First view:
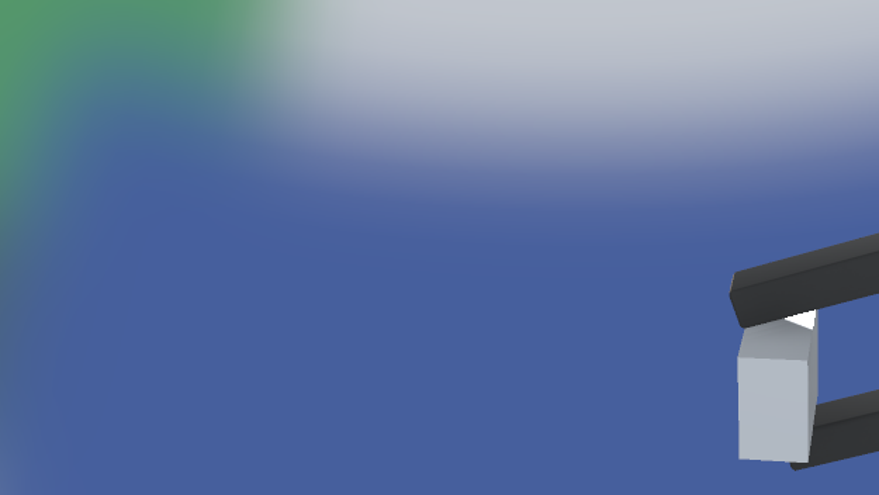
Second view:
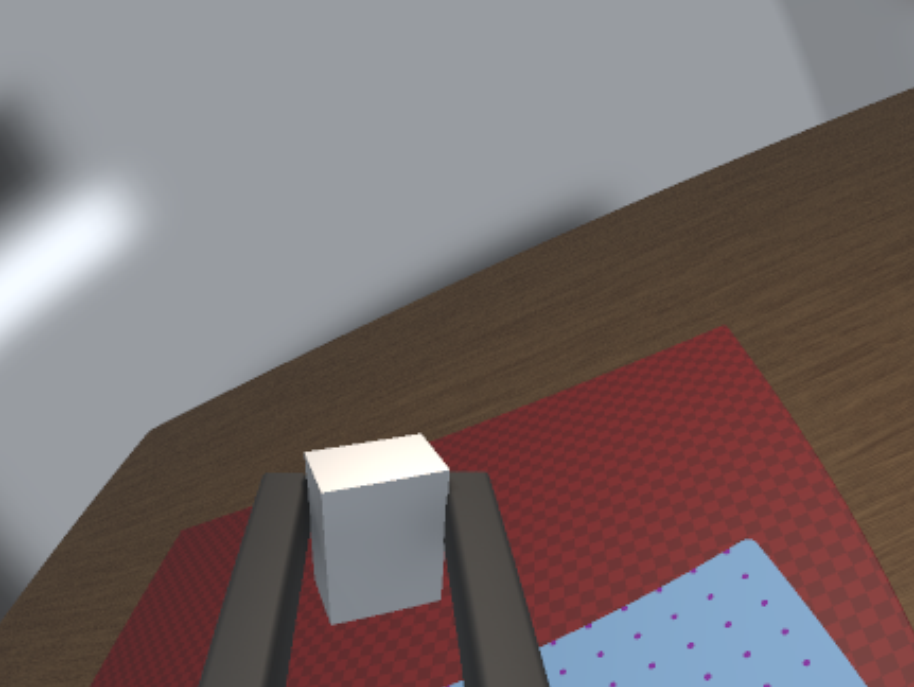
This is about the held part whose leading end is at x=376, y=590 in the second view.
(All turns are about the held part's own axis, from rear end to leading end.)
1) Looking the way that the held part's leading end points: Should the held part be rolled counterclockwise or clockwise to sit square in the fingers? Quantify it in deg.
clockwise, 17.7°
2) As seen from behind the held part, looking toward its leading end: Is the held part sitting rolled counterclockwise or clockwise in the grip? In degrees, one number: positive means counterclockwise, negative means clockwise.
17.7
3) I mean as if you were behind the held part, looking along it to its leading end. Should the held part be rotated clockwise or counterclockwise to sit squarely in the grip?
clockwise
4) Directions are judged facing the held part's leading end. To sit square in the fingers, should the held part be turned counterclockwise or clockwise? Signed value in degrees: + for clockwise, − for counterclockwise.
-17.7
